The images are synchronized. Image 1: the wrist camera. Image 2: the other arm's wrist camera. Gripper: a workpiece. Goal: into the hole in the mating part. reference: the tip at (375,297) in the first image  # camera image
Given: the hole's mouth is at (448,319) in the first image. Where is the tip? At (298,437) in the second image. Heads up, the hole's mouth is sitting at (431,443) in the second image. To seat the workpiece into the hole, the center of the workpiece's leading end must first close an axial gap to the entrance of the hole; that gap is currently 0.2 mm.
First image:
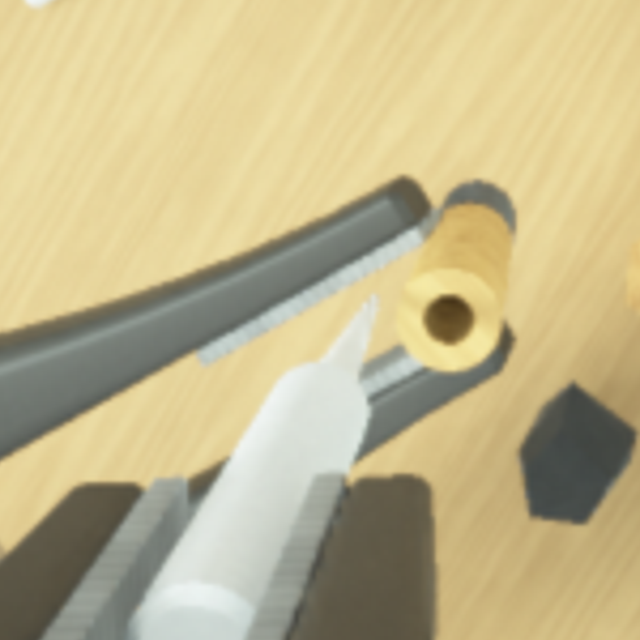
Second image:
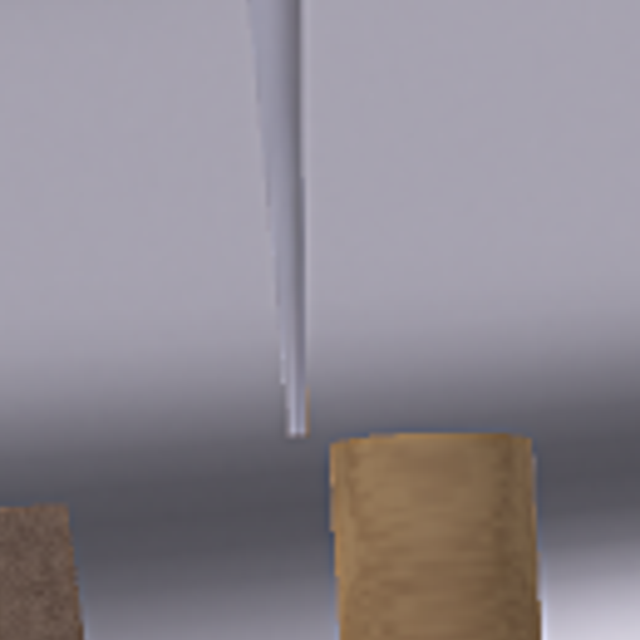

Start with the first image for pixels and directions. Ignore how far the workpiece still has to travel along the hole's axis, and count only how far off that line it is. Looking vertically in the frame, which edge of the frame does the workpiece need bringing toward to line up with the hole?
The bottom edge

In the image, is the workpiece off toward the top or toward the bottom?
Top

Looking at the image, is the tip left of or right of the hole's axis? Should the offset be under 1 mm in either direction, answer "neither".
Left

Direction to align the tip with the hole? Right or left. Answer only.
Right

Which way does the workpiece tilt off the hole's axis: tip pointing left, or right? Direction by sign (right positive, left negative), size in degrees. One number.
0
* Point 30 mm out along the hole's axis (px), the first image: (430,384)
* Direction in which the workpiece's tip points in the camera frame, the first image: [0.00, -0.19, 0.98]
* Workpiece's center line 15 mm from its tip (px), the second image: (284,179)
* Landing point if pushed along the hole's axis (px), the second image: (298,439)
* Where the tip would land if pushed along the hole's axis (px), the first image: (375,297)
